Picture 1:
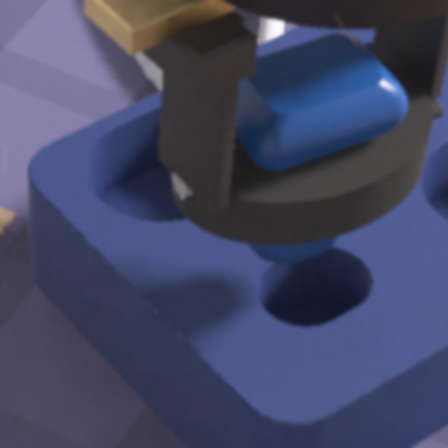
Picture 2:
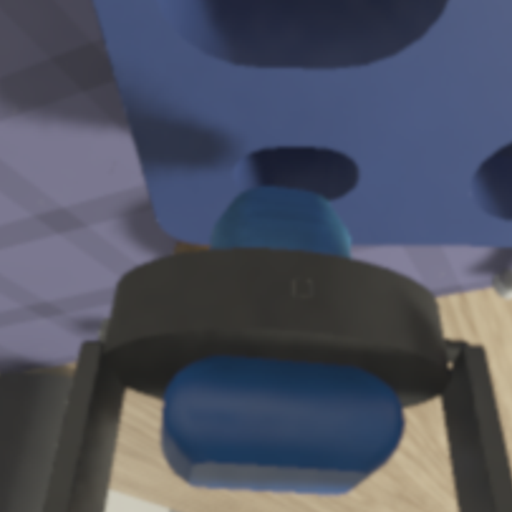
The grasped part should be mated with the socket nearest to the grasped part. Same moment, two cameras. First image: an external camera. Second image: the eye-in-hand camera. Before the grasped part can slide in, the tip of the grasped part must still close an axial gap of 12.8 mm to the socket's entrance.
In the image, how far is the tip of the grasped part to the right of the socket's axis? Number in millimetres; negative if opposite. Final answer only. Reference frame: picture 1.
-7
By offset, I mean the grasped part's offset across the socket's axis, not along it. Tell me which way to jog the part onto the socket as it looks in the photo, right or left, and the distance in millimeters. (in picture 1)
Right, 7 millimeters
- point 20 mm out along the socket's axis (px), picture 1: [324, 224]
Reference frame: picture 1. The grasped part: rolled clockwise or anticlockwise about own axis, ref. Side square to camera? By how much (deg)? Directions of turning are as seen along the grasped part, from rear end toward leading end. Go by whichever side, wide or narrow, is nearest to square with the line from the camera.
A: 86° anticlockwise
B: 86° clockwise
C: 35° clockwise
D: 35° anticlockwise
D
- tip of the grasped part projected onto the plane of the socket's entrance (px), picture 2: [282, 159]
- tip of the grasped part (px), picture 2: [281, 209]
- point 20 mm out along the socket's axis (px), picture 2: [297, 257]
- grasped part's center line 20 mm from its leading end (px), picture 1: [299, 172]
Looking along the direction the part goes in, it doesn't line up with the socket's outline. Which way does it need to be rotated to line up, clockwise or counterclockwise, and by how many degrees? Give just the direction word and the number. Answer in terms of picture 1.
counterclockwise 10
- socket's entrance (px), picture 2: [296, 176]
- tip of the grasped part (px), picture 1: [291, 236]
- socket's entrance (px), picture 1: [314, 285]
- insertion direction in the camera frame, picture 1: [-0.03, 0.65, 0.76]
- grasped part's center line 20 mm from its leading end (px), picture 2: [279, 303]
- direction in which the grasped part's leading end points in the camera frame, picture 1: [-0.02, 0.65, 0.76]
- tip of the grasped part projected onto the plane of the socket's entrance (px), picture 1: [286, 275]
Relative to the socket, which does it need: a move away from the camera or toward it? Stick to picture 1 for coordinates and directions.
toward
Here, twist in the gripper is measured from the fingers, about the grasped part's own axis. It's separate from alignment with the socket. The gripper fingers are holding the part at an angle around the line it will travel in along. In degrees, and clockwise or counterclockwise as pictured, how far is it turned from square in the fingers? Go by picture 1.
10 degrees, clockwise
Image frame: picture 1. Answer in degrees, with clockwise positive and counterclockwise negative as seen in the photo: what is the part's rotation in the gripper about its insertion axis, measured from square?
+10°
